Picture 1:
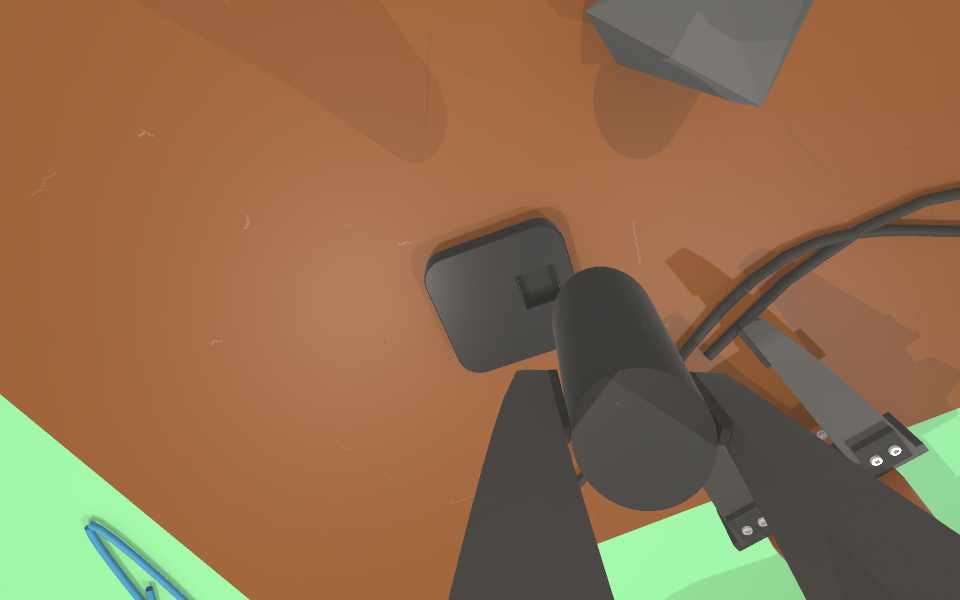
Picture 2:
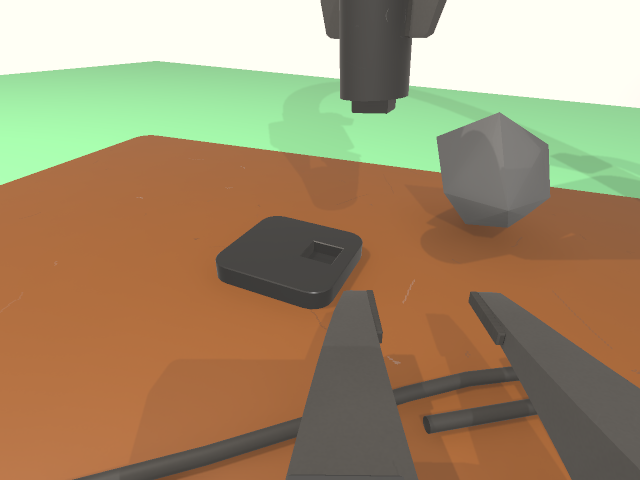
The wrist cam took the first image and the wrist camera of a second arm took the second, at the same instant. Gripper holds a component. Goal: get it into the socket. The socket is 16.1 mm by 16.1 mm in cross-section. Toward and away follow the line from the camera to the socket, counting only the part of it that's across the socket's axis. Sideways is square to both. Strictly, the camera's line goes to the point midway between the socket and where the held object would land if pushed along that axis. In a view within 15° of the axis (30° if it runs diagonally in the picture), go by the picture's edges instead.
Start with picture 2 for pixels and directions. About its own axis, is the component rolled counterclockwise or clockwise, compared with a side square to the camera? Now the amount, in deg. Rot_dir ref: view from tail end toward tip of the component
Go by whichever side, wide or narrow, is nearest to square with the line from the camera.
Clockwise, 15 degrees

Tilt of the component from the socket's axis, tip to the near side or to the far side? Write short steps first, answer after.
If it were straight, the component would be seen about 79° from end-on
It's seen about 83° from end-on
Its tail end leans 83 - 79 = 4° to the far side, so its tip points to the near side
Answer: Near side

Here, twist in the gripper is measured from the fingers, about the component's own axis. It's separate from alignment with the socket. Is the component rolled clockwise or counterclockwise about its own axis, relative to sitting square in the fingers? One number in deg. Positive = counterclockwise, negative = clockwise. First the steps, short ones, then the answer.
Across its tip, its midline runs from (357, 110) to (390, 111)
Square in the fingers, that would run from (360, 109) to (388, 112)
So it's rolled about 22° counterclockwise
Answer: +22

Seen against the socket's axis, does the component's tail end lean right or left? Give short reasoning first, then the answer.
Tip at (373, 111)
30 mm back along its center line: (376, 33)
If it were straight, that would be at (382, 33)
The difference has a component of 5.9 px left
At about 2.49 px/mm, that's 5.9 / 2.49 = 2.4 mm
Its tail end leans asin(2.4 / 30) = 5° that way, so its tip points right
Answer: Left

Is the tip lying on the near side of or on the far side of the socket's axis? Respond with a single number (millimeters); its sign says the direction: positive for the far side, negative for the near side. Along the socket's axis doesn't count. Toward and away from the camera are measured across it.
+14.2

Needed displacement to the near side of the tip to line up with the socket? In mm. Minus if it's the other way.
+14.2

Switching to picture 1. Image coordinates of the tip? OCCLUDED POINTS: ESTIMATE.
(601, 317)

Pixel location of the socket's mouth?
(539, 287)

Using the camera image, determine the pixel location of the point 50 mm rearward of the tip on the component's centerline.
(642, 438)

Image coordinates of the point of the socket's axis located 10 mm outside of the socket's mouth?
(543, 298)

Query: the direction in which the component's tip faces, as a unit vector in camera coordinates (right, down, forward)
[0.04, -0.47, 0.88]

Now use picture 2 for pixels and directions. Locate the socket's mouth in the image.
(322, 252)

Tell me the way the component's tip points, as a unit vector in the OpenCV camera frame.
[0.03, 0.90, 0.44]

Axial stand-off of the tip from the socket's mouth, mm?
65.9 mm

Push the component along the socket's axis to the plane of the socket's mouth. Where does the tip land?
(360, 240)

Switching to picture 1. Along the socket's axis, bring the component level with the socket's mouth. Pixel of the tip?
(558, 235)
